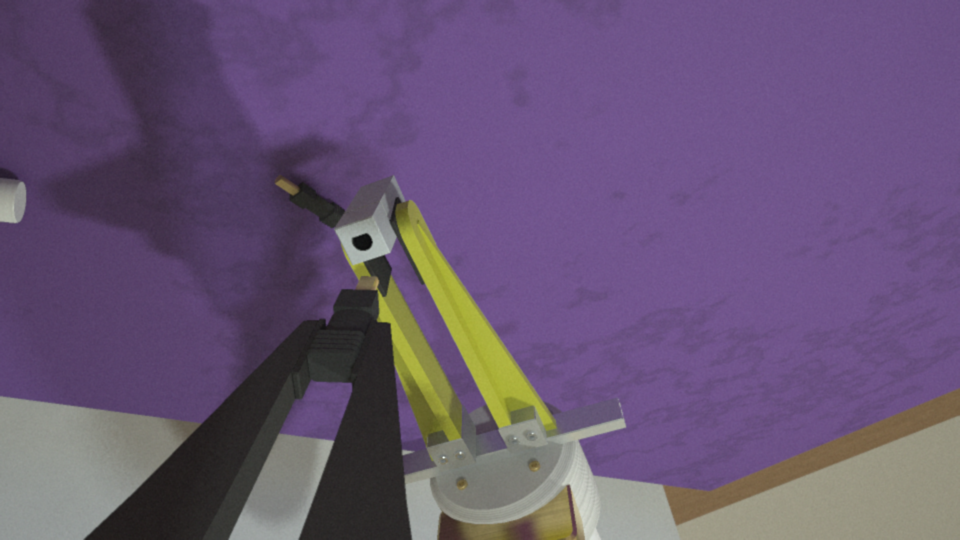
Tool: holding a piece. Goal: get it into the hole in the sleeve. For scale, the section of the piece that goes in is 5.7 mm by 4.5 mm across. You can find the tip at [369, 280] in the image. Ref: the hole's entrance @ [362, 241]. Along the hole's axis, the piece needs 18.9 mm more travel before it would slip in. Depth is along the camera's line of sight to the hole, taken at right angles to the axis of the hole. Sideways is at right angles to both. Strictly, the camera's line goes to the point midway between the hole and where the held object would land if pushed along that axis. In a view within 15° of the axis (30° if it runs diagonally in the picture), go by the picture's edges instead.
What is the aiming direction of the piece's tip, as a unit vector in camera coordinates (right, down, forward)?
[0.04, -0.44, 0.90]

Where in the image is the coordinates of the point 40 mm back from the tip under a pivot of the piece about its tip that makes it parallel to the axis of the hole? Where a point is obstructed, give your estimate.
[338, 354]

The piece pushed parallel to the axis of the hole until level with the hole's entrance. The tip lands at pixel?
[380, 254]

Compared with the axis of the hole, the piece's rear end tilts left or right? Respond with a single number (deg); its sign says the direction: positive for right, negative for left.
0.0

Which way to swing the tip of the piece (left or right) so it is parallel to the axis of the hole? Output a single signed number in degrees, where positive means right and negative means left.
0.0

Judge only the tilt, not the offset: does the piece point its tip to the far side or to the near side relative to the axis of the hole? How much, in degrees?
0.0°

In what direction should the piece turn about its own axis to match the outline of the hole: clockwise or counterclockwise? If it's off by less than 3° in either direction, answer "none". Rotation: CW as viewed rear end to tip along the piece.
counterclockwise

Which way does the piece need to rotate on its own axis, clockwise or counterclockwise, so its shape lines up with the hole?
counterclockwise

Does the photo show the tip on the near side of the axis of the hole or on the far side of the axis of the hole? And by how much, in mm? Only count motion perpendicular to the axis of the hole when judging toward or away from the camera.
far side, 2 mm
